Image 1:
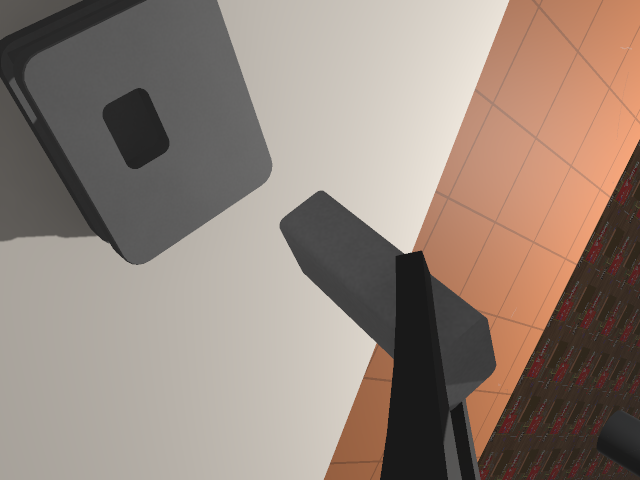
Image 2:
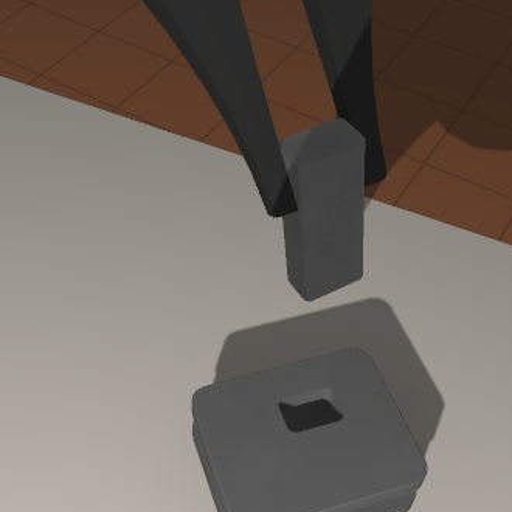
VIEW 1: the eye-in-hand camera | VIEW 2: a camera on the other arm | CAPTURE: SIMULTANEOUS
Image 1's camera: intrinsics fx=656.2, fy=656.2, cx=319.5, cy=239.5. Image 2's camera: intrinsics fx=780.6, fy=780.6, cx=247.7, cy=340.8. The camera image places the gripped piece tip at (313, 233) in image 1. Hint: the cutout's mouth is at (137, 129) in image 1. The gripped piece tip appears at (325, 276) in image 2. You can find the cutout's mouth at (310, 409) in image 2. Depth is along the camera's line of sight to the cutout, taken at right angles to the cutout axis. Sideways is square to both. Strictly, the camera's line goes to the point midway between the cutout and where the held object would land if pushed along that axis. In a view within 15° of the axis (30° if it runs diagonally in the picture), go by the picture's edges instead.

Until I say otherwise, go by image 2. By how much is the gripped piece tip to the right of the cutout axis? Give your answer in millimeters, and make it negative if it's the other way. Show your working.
Tip at (325, 276), cutout at (310, 409)
Gap along the axis ≈ 76.7 mm
Pushed straight in, it lands at (300, 417)
Its miss has a component of 9.0 px left
Scale that way ≈ 2.78 px/mm
Offset = 9.0 / 2.78 = 3.2 mm
Answer: -3.2
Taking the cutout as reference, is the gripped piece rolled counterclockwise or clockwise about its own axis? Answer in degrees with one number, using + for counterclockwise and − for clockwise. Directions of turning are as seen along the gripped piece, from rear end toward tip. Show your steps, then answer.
Across its tip, its midline runs from (295, 290) to (353, 264)
Matched to the cutout, that would run from (293, 286) to (356, 267)
So it's rolled about 9° counterclockwise
Answer: 9
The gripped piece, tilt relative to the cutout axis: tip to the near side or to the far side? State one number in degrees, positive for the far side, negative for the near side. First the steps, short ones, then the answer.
Tip at (325, 276)
30 mm back along its center line: (322, 192)
If it were straight, that would be at (338, 197)
The difference has a component of 3.1 px to the far side
At about 2.72 px/mm, that's 3.1 / 2.72 = 1.1 mm
Its rear end leans asin(1.1 / 30) = 2° that way, so its tip points to the near side
Answer: -2
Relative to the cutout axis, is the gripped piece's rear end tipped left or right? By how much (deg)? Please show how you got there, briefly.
Tip at (325, 276)
30 mm back along its center line: (322, 192)
If it were straight, that would be at (338, 197)
The difference has a component of 17.5 px left
At about 3.99 px/mm, that's 17.5 / 3.99 = 4.4 mm
Its rear end leans asin(4.4 / 30) = 8° that way, so its tip points right
Answer: left, 8°
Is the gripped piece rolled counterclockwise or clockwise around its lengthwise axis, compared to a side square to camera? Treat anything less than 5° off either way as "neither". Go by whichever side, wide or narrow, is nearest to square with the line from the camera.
counterclockwise
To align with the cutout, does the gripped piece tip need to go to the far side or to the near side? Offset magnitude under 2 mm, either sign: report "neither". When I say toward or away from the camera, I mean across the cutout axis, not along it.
far side
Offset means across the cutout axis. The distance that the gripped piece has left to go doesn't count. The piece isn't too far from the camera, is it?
No, it isn't.
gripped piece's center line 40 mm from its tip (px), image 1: (444, 347)
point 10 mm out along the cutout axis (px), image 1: (153, 138)
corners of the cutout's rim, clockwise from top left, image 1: (98, 109), (144, 84), (172, 148), (130, 173)
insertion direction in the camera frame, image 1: [-0.63, -0.36, 0.68]
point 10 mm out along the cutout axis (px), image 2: (313, 394)
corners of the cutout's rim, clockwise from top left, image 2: (276, 400), (330, 385), (346, 418), (290, 434)
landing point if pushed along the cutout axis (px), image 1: (150, 140)
